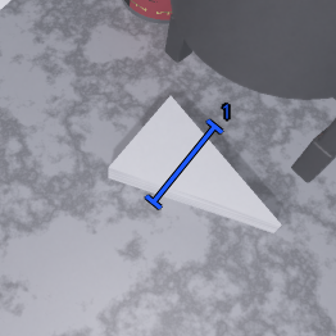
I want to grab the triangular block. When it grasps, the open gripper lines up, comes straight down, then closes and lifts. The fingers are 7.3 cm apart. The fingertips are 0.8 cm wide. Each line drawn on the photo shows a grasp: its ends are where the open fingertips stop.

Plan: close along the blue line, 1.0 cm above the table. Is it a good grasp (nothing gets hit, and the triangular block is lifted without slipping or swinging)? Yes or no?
Yes
